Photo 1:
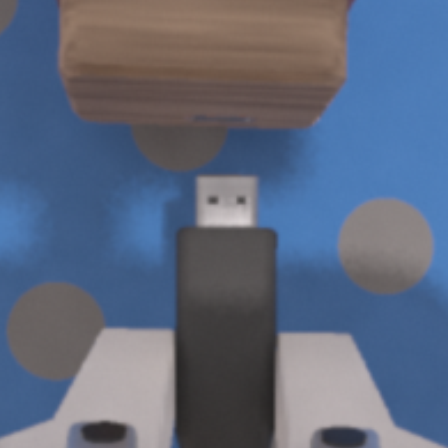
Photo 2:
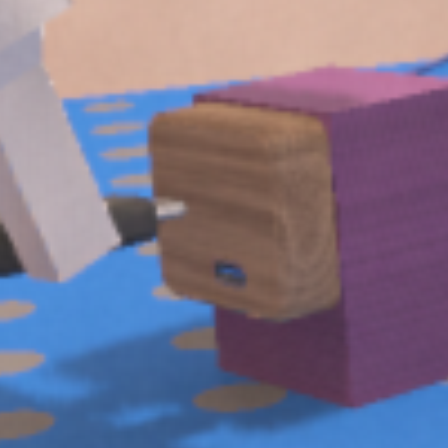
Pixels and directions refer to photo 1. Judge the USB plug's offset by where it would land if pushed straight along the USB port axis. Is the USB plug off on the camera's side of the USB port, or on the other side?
the camera's side
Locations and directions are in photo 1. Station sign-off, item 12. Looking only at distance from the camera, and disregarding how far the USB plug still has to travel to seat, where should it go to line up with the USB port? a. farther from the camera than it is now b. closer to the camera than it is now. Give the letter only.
a
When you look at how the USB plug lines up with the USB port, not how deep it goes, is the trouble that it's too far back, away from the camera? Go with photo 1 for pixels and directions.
No
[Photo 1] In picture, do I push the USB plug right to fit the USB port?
No
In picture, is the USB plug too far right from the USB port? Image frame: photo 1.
Yes
